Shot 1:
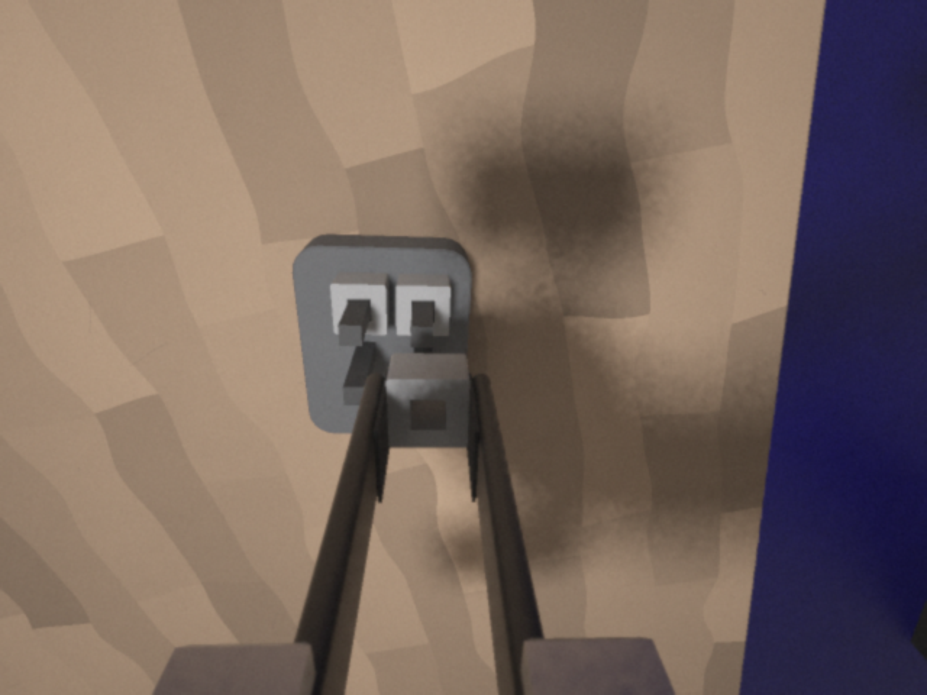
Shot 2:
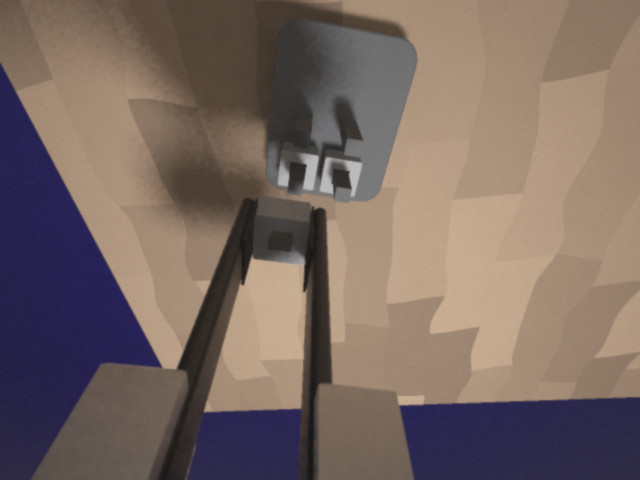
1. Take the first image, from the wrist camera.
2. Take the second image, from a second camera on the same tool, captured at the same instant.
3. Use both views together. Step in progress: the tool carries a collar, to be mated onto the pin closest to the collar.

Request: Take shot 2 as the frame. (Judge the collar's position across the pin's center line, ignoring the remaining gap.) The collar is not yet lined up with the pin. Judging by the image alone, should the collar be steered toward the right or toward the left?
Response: Toward the right
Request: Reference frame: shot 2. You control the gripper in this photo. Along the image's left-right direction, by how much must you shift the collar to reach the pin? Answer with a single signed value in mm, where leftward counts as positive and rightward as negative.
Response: -2.8 mm
